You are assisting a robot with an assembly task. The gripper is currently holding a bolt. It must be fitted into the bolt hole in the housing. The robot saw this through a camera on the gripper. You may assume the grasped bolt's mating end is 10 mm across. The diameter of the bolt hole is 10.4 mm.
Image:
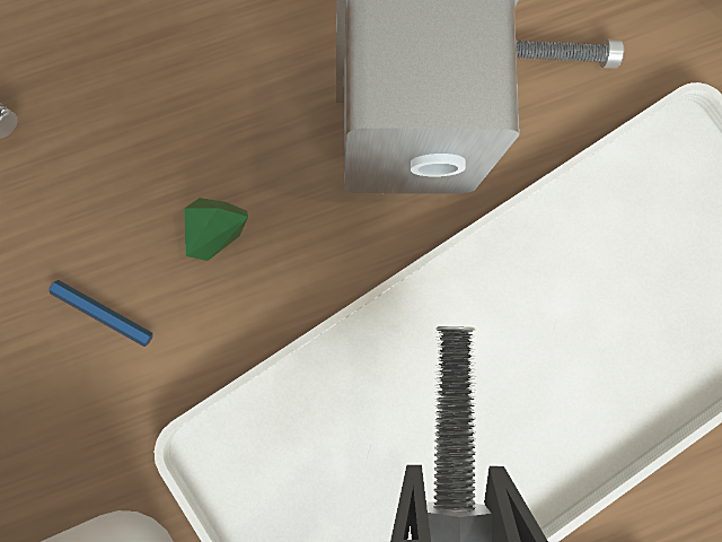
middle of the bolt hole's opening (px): [437, 169]
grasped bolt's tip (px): [455, 327]
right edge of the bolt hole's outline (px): [458, 168]
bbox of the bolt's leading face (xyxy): [435, 326, 475, 328]
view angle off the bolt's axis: 87.5°
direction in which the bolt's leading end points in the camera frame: [0.02, -0.99, 0.12]
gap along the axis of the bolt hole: 41 mm
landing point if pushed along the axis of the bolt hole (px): [451, 162]
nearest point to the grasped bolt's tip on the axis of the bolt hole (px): [441, 328]

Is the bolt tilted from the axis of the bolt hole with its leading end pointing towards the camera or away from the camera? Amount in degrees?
0.3° towards

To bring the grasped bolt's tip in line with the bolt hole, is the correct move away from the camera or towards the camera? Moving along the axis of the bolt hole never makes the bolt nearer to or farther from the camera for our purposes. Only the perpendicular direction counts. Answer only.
away

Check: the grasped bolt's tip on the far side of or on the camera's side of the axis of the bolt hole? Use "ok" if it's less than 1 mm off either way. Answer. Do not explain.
camera's side

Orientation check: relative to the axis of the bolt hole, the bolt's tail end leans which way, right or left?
left
